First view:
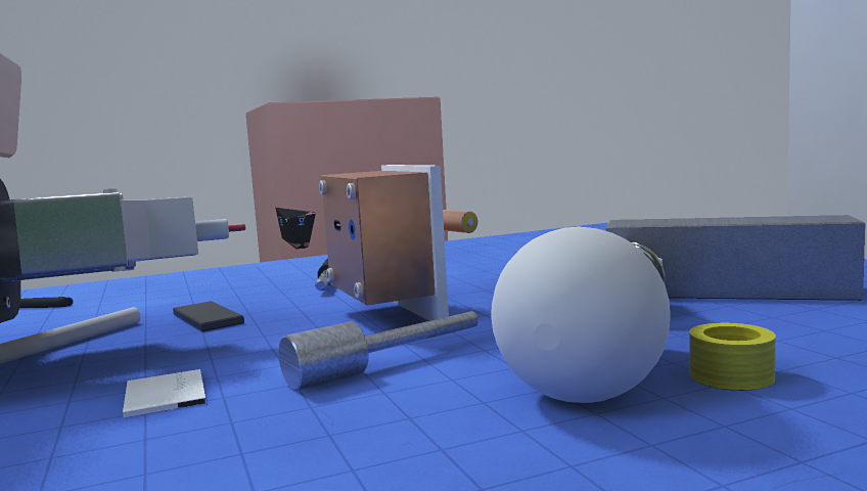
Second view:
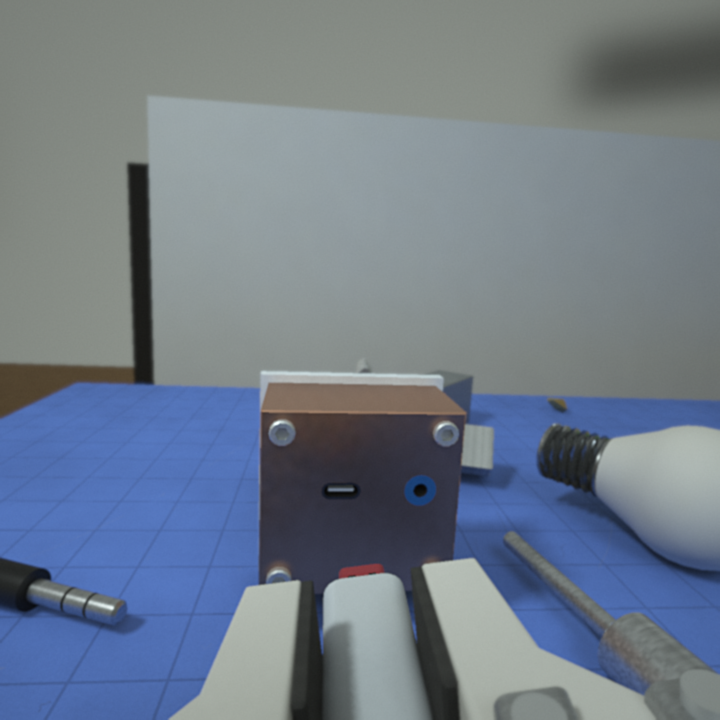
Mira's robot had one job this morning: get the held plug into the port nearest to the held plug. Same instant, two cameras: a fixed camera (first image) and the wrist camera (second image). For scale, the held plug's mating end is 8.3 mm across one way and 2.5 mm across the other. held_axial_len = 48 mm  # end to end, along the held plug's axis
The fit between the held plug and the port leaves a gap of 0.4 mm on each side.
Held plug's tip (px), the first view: (244, 227)
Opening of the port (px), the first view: (337, 225)
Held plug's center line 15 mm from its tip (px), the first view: (207, 230)
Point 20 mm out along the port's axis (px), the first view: (292, 230)
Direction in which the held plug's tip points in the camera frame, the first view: [0.93, -0.10, 0.35]
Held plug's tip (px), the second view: (361, 571)
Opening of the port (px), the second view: (341, 491)
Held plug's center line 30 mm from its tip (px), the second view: (377, 715)
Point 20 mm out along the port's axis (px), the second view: (348, 530)
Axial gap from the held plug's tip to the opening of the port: 40 mm
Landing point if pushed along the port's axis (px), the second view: (343, 479)
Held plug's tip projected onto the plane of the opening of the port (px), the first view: (337, 218)

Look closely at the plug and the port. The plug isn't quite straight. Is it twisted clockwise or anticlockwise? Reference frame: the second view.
anticlockwise

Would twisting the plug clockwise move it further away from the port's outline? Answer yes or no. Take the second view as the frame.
No

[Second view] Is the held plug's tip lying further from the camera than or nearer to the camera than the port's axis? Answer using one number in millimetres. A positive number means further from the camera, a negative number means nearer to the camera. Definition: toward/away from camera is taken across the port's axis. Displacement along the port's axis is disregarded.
-3

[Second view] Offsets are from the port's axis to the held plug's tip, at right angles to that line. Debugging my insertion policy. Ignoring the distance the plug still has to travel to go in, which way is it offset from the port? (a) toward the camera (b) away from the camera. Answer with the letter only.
a

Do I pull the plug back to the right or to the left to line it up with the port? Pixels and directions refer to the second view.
left

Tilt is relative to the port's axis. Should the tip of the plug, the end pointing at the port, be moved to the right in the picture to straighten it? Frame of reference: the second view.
No

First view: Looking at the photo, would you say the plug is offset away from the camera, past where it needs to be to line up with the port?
No

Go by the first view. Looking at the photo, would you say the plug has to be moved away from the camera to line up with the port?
Yes
